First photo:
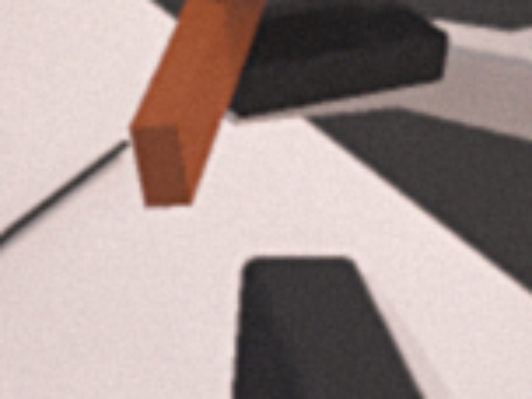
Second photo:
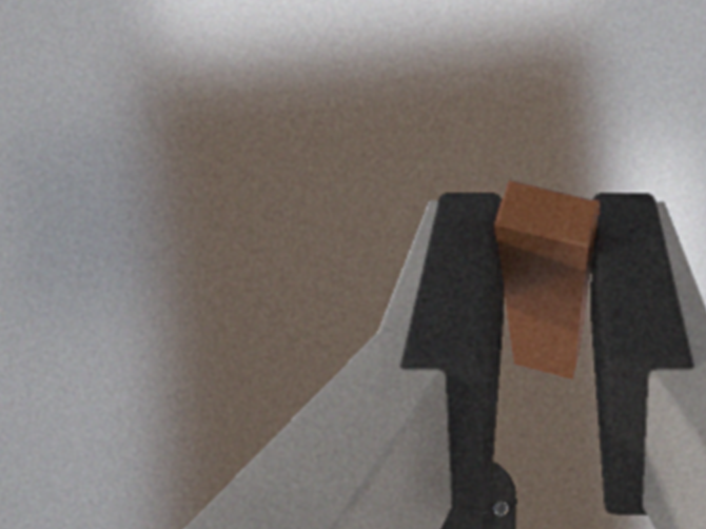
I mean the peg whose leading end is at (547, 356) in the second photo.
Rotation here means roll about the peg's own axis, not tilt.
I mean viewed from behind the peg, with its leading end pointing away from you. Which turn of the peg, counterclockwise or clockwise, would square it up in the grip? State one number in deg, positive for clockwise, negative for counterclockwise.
-15
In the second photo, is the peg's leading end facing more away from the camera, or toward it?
Away
